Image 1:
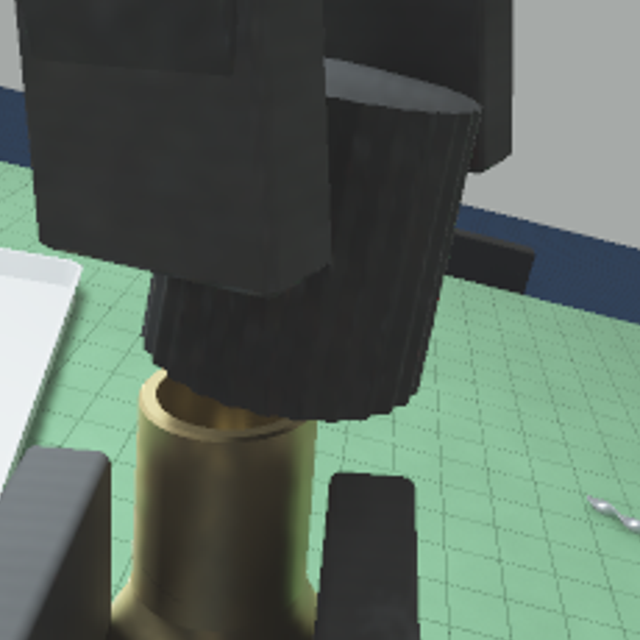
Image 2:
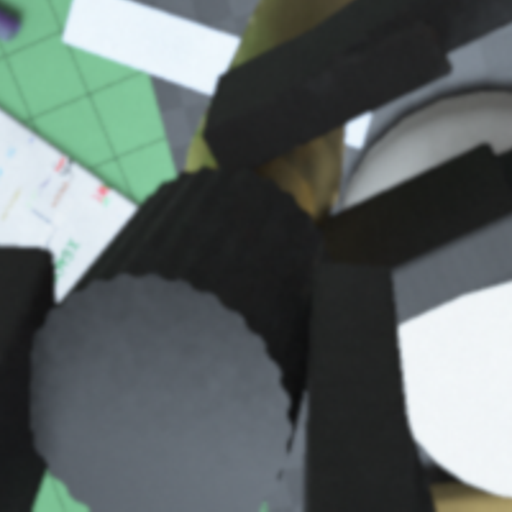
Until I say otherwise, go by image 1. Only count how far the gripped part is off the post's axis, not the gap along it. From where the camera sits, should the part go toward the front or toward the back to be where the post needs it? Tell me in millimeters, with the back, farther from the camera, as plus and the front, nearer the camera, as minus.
+2.6 mm

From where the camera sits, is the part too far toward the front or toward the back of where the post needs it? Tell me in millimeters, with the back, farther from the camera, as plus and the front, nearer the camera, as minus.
-2.6 mm

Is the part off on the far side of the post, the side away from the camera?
No

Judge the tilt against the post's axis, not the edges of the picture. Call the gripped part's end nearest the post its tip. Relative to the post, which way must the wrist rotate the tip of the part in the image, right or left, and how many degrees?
Right, 7 degrees

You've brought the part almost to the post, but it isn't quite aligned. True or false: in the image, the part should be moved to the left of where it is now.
True

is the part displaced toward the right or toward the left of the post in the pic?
toward the right

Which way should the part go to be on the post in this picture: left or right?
left
